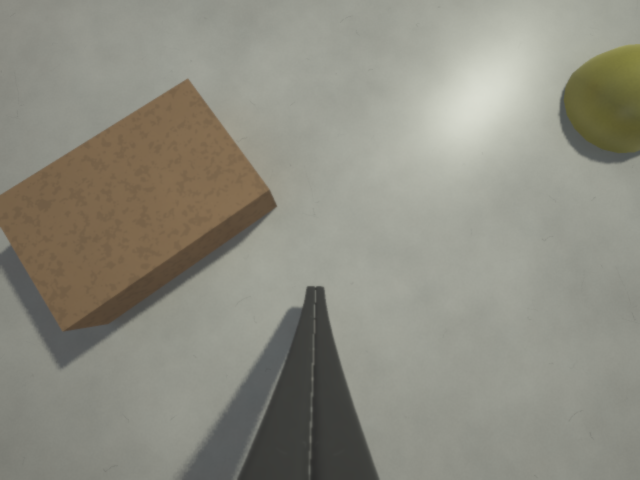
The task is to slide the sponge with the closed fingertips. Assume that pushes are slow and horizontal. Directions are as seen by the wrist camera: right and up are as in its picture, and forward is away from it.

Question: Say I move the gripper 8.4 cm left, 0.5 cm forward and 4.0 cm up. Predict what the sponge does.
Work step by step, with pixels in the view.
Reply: The push goes from [315, 290] to [152, 211].
In the view, it goes mostly left.
The center of mass is at [146, 205].
The push's line passes through the center of mass.
Pushing left, through the center of mass, slides it with almost no turn.
Answer: It slides along with almost no turn.
